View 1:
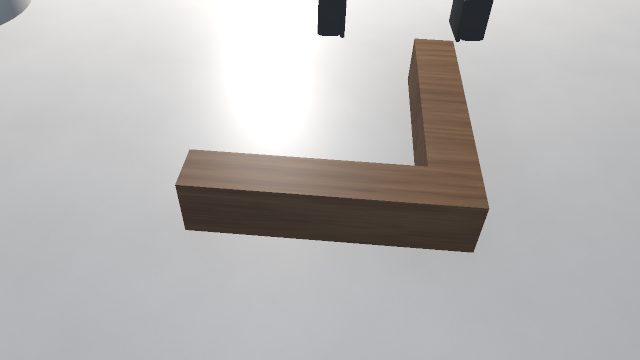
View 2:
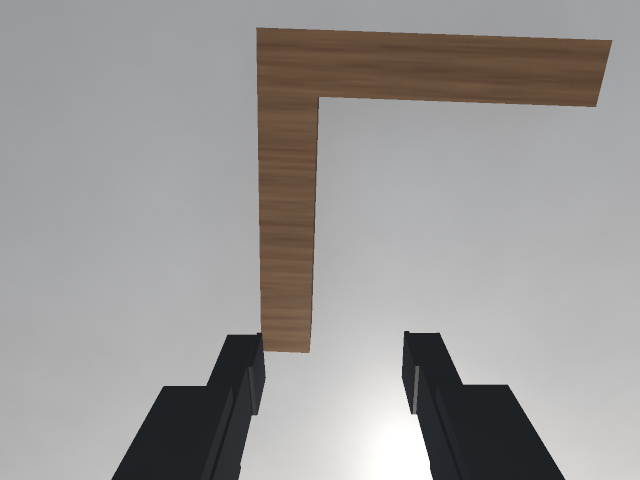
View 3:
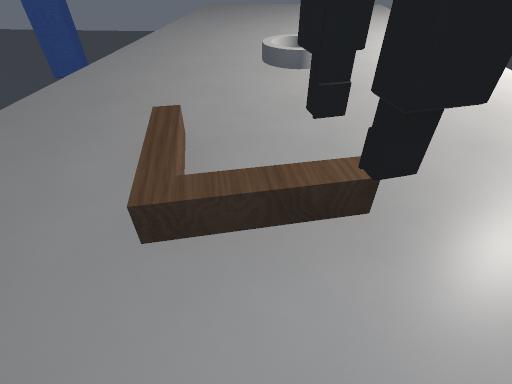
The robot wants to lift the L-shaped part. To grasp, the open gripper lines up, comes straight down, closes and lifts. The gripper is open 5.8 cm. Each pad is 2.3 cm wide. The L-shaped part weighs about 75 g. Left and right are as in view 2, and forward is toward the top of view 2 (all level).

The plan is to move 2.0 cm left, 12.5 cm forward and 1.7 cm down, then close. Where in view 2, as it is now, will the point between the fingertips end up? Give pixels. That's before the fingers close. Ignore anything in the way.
(281, 28)

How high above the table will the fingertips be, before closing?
1.6 cm

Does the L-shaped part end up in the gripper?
No.

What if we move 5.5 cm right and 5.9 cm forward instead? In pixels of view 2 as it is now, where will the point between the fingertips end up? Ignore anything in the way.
(483, 220)

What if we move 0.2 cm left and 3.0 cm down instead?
(328, 317)
